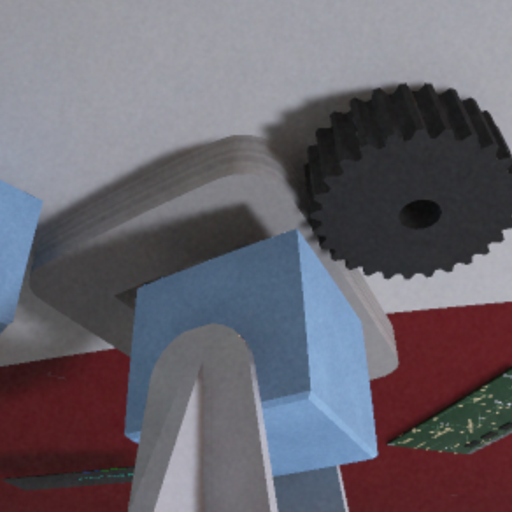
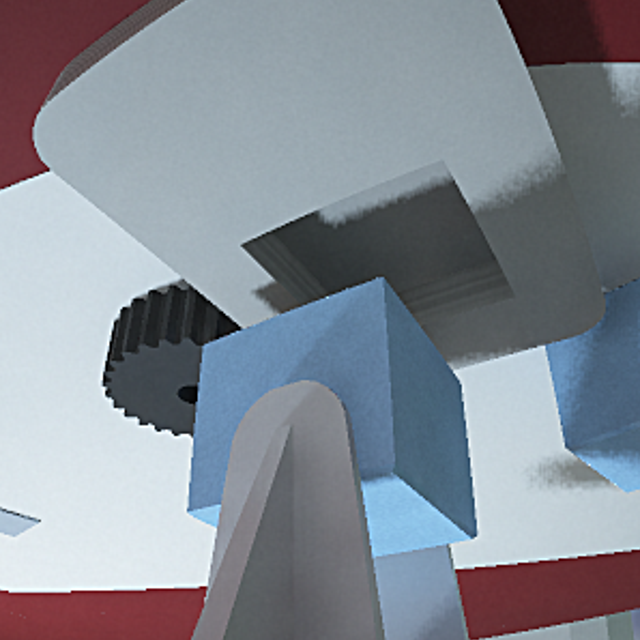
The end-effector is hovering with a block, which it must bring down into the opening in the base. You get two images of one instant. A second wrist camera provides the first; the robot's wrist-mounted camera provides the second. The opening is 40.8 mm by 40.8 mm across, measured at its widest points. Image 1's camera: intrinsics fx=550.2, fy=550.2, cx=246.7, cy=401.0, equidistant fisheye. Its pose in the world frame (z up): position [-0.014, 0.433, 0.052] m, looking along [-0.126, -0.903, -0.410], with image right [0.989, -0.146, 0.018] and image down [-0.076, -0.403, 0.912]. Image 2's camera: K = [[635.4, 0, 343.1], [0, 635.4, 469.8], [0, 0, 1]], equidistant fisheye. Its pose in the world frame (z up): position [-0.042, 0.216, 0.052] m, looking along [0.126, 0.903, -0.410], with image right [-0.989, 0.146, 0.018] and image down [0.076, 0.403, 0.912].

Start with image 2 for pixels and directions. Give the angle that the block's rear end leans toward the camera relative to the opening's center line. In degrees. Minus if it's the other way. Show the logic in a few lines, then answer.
If it were straight, the block would be seen about 56° from end-on
It's seen about 56° from end-on
Its rear end leans 56 - 56 = 0°
Answer: 0
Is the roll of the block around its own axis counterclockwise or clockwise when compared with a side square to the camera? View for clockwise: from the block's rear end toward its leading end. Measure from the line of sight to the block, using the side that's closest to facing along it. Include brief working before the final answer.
Across its leading end, its midline runs from (263, 384) to (422, 333)
Square to the camera, that would run from (248, 361) to (428, 358)
So it's rolled about 29° counterclockwise
Answer: Counterclockwise
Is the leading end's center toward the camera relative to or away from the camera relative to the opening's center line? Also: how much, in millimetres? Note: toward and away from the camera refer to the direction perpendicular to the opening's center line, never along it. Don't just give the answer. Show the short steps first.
Image 2: leading end at (338, 359), opening at (386, 269)
Image 1: leading end at (255, 301), opening at (218, 308)
Let g be the gap along the axis, d the offset away from image 2's camera, and s the offset to the right in image 2
s ≈ -10.5 mm
In image 2 it looks 18.0 mm out along the axis: 0.74 g + 0.67 d + 0.04 s = 18.0
In image 1 it looks -1.8 mm out along the axis: 0.83 g - 0.55 d + 0.06 s = -1.8
Solving: g = 9.7 mm, d = 16.8 mm
Answer: Away, 16.8 mm
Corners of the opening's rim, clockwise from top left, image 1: (113, 295), (247, 242), (316, 322), (198, 357)
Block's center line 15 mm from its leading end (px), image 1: (257, 356)
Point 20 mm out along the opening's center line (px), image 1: (218, 373)
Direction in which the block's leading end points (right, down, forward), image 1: [-0.02, -0.91, 0.41]
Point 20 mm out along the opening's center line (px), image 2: (392, 352)
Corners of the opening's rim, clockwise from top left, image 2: (239, 245), (443, 159), (515, 296), (346, 350)
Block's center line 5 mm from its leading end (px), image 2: (338, 379)
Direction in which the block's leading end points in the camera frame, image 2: [-0.02, -0.91, 0.41]
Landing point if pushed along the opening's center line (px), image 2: (337, 322)
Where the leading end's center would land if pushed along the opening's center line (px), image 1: (254, 269)
